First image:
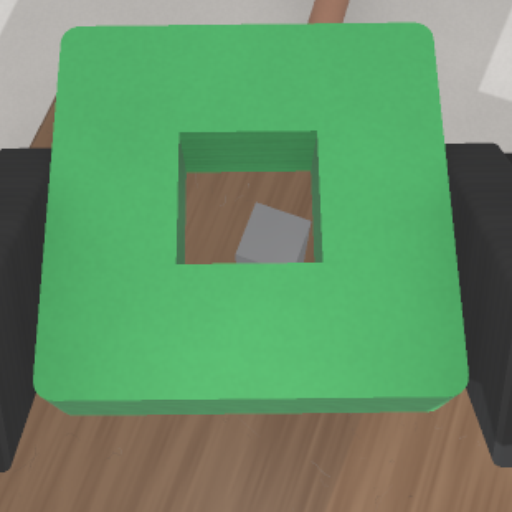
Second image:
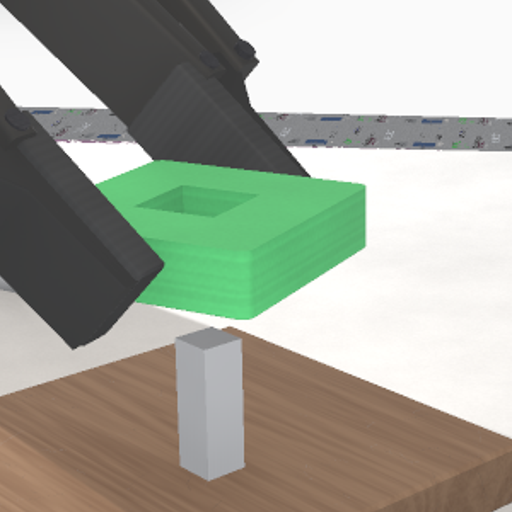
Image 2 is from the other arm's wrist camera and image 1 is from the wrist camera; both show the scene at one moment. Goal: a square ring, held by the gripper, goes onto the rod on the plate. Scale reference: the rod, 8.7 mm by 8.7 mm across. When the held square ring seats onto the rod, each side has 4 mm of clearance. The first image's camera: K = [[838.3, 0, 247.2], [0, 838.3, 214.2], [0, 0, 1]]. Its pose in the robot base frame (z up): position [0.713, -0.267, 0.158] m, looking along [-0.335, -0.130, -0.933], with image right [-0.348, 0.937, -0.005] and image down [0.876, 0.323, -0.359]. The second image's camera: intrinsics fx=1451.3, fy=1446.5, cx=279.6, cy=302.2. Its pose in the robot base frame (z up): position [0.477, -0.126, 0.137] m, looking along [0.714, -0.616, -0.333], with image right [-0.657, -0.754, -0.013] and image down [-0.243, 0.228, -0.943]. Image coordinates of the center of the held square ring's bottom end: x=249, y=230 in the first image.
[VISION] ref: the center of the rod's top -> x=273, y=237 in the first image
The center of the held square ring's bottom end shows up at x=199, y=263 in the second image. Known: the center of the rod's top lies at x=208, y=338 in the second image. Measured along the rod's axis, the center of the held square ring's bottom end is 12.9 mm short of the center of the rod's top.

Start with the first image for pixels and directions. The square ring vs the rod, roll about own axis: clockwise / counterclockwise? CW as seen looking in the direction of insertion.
counterclockwise
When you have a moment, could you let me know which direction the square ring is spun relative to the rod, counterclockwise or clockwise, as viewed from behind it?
Counterclockwise
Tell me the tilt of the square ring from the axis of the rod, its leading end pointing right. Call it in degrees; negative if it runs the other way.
0
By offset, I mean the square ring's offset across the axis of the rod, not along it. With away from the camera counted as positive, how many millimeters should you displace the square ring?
3.7 mm
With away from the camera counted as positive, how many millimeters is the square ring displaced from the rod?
-3.7 mm
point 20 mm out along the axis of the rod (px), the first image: x=277, y=183
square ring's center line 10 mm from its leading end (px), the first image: x=248, y=201
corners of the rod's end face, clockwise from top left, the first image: x=255, y=202, x=311, y=221, x=291, y=274, x=235, y=254
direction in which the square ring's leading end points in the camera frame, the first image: [0.01, 0.36, 0.93]
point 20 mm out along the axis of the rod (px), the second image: x=204, y=234
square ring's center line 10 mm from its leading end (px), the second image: x=197, y=211
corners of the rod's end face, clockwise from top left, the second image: x=174, y=337, x=211, y=326, x=241, y=338, x=204, y=350
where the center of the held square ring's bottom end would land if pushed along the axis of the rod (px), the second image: x=201, y=329
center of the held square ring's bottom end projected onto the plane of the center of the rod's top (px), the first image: x=249, y=260
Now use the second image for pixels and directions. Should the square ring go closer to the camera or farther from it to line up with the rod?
Closer
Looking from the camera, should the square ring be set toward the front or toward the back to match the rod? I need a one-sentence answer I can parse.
It should be set toward the front.
